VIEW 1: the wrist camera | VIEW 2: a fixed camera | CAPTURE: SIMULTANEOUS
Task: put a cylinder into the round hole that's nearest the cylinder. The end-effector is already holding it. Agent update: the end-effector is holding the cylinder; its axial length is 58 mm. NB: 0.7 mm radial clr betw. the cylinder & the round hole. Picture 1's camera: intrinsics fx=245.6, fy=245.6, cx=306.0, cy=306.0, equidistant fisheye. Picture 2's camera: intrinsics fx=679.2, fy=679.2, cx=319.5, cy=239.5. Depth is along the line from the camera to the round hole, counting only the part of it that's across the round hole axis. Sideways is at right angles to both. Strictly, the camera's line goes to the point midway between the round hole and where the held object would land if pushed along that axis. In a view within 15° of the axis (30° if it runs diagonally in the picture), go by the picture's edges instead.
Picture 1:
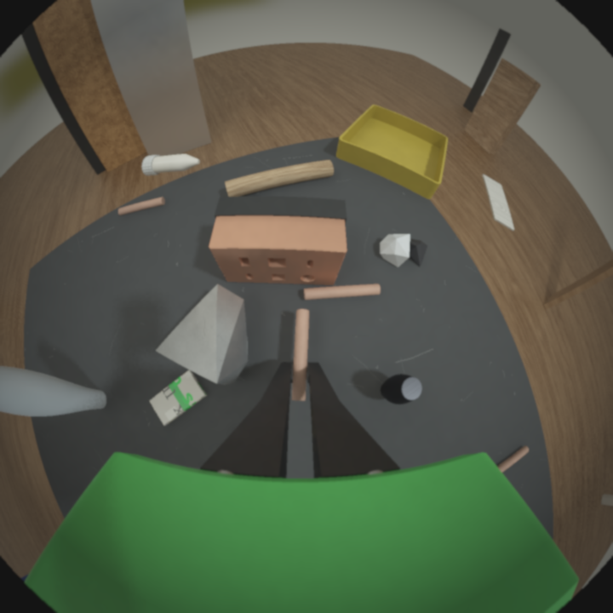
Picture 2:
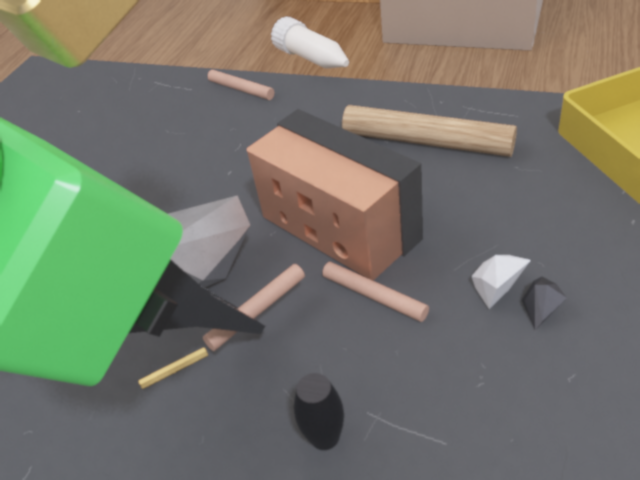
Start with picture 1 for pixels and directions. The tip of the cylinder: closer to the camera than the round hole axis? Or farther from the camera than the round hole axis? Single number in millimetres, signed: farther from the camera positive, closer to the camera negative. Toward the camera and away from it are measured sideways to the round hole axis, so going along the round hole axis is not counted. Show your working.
Picture 1: tip at (302, 311), round hole at (308, 278)
Picture 2: tip at (298, 271), round hole at (340, 250)
Let g be the gap along the axis, d the offset away from picture 1's camera, and s the offset to the right in picture 1
s ≈ -3.1 mm
In picture 1 it looks 21.6 mm out along the axis: 0.9 g + 0.44 d = 21.6
In picture 2 it looks -5.7 mm across the axis (down is positive): 0.63 d + 0.78 s = -5.7
Solving: g = 26.5 mm, d = -5.2 mm
=> -5.2
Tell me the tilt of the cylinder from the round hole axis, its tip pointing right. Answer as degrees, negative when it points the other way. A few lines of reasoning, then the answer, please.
Tip at (302, 311)
50 mm back along its center line: (299, 388)
If it were straight, that would be at (301, 388)
The difference has a component of 2.0 px left
At about 1.63 px/mm, that's 2.0 / 1.63 = 1.2 mm
Its rear end leans asin(1.2 / 50) = 1° that way, so its tip points right
=> 1
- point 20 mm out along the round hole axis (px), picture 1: (307, 304)
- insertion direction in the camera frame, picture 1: [0.02, -0.94, 0.33]
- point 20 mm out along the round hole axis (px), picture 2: (313, 273)
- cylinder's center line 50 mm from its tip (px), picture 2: (221, 333)
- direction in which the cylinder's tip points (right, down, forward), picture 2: [0.70, -0.56, 0.45]
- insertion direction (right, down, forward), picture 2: [0.68, -0.57, 0.46]
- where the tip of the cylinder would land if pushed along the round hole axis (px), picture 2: (334, 240)
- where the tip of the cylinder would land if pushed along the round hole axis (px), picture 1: (303, 275)
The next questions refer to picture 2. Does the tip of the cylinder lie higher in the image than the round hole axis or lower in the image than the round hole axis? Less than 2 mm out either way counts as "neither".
higher
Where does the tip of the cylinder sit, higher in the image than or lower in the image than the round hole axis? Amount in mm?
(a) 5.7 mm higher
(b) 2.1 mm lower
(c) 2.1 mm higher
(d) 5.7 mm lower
a
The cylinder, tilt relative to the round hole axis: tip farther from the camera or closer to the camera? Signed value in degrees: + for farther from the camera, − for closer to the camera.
-1
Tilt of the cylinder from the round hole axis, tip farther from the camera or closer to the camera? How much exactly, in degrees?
closer, 1°
